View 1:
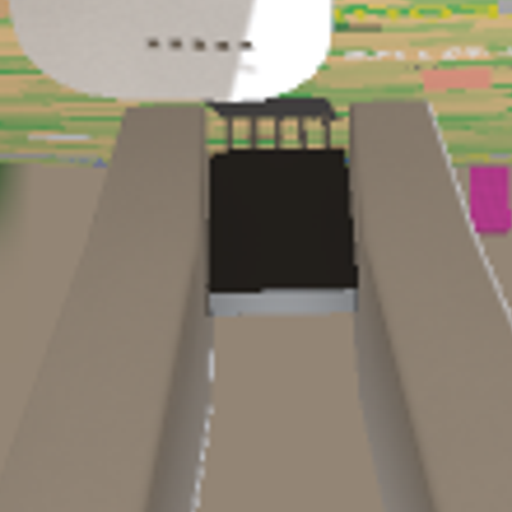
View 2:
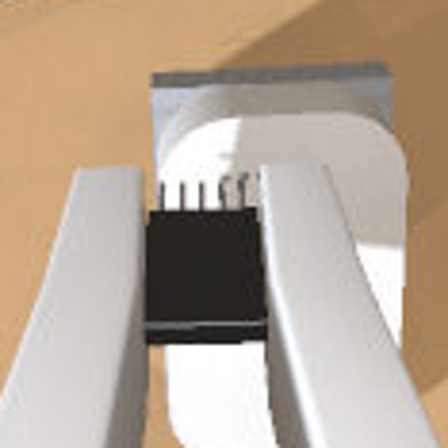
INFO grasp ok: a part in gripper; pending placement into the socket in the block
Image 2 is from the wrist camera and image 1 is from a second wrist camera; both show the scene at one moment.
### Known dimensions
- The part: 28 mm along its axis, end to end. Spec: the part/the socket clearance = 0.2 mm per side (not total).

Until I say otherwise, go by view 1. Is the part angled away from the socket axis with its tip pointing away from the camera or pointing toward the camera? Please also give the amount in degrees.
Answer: Away, 12°
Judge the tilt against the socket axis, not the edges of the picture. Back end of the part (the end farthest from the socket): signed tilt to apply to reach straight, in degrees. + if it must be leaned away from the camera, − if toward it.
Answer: 12°
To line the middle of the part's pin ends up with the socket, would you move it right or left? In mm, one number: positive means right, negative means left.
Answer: -9.0
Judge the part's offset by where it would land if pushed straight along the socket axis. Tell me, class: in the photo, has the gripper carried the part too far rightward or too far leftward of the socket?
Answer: It has carried it too far rightward.
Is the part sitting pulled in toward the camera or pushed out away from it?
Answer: Pushed out away from the camera, 2.3 mm.
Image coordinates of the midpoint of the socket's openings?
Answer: (199, 45)
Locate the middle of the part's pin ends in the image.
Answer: (277, 119)
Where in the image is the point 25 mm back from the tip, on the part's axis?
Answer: (282, 279)
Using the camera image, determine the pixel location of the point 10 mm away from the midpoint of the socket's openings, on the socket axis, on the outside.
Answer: (192, 113)
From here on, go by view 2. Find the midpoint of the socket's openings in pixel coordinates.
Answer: (262, 176)
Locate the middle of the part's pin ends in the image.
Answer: (201, 183)
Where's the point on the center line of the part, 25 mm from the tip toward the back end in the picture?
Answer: (205, 316)
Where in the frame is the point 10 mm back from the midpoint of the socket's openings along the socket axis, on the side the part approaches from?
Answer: (271, 209)
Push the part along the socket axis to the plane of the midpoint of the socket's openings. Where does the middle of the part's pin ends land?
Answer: (198, 159)
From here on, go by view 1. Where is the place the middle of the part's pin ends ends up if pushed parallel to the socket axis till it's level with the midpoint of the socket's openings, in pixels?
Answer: (279, 66)
